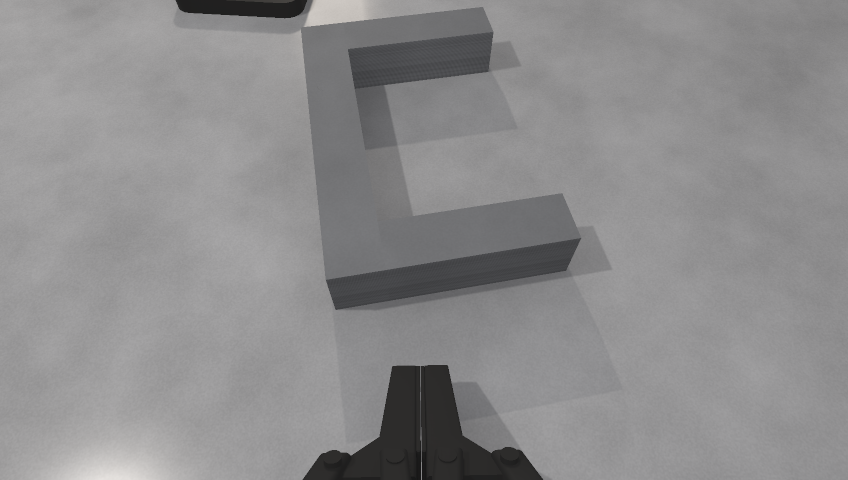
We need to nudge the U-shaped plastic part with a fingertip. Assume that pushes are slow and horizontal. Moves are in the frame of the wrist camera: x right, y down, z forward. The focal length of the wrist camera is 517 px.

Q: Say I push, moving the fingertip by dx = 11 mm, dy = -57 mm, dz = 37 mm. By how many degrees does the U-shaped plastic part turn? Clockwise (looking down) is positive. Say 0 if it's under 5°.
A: -7
